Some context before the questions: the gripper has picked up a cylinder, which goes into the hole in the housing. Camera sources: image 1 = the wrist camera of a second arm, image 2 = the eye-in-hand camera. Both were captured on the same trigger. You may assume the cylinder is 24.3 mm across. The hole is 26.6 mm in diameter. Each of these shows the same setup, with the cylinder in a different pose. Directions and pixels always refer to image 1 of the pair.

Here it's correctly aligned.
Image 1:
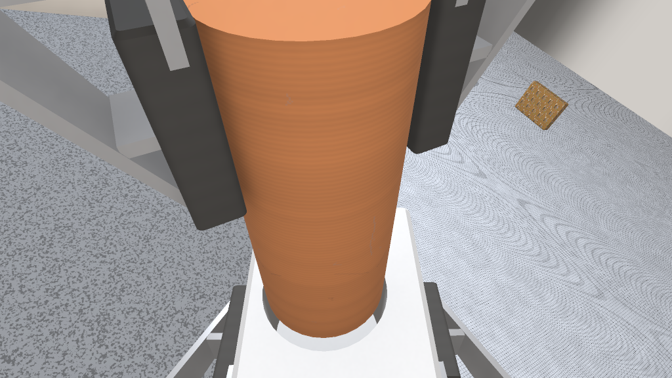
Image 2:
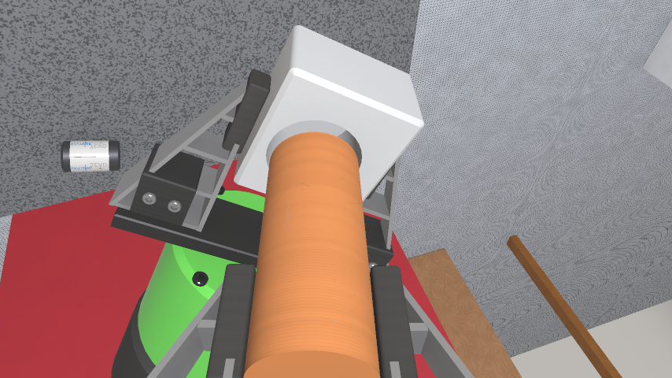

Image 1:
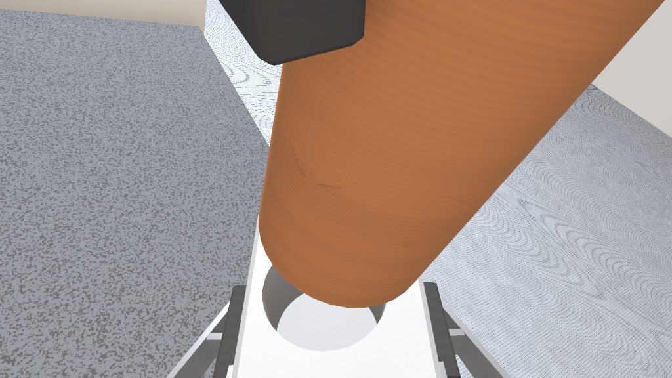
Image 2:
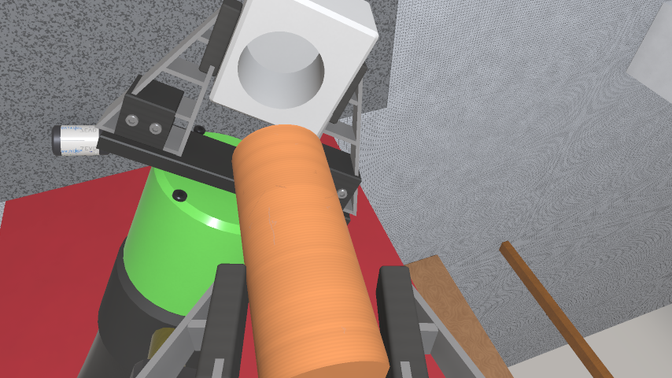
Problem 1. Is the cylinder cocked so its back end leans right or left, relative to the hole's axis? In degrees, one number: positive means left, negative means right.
-14.3
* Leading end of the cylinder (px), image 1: (345, 225)
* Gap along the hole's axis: 31 mm
